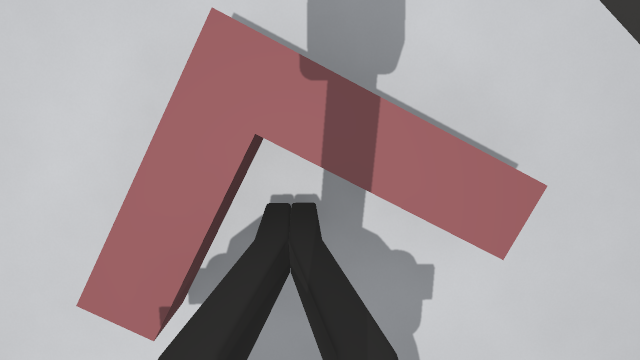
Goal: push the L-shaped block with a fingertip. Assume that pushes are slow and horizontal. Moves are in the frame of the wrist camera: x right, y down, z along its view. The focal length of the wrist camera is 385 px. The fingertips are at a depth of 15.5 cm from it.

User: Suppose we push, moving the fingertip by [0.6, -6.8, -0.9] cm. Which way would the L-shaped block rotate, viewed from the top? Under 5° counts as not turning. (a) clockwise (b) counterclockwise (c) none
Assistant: b

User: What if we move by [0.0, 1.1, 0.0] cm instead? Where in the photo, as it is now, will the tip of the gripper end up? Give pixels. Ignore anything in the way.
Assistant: [292, 249]

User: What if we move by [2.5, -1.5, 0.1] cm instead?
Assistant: [354, 184]

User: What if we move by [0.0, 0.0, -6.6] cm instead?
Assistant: [271, 251]

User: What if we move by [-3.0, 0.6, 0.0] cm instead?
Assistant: [218, 236]

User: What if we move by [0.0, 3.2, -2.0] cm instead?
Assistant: [287, 317]
